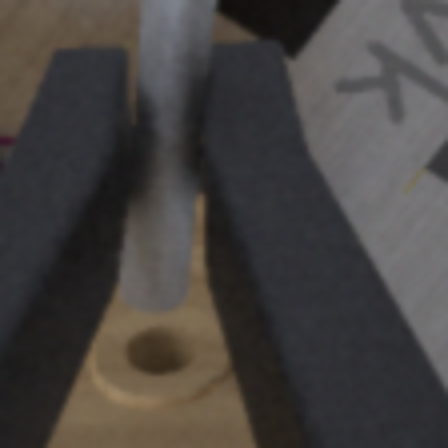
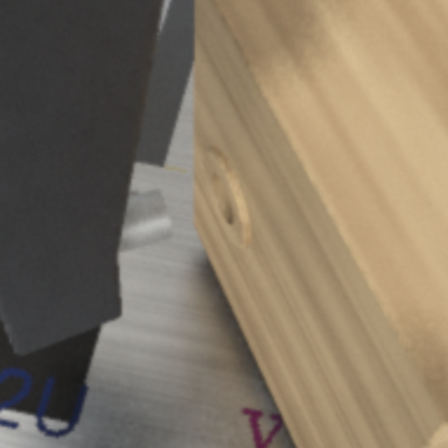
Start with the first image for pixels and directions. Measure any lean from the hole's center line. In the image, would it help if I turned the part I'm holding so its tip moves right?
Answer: Yes

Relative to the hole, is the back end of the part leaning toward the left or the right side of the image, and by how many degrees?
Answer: Toward the right side, 5 degrees

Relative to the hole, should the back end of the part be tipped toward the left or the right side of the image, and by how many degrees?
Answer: Toward the left side, 5 degrees

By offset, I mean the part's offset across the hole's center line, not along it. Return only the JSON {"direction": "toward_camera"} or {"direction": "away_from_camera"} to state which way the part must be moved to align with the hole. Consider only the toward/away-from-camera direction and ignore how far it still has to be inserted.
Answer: {"direction": "away_from_camera"}

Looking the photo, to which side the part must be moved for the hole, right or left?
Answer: Right

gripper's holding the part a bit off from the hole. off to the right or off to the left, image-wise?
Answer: to the left
